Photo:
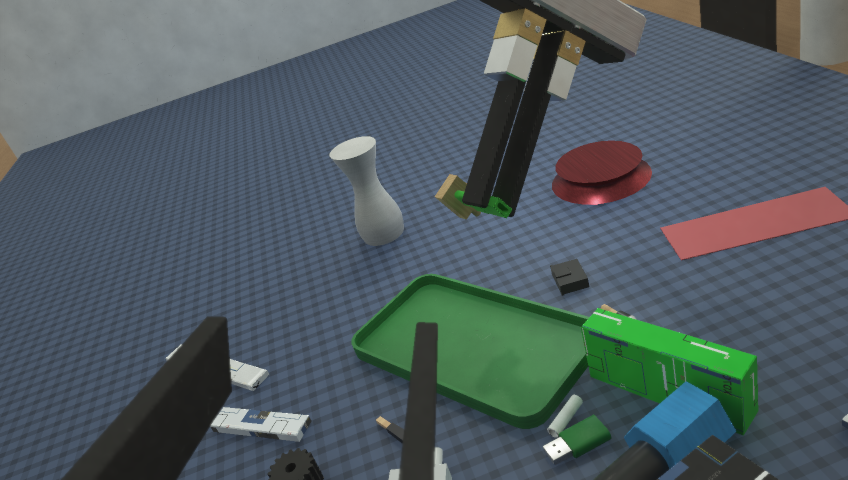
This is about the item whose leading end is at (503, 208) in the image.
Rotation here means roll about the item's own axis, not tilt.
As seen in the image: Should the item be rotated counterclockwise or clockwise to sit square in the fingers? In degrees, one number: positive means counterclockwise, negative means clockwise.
18
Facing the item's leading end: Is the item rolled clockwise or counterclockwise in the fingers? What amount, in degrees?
clockwise, 18°
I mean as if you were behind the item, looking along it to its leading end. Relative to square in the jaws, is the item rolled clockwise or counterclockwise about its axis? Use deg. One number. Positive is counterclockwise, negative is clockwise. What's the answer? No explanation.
18
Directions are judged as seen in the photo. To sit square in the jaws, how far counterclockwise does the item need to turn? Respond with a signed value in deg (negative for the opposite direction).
18
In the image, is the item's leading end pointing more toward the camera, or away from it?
toward
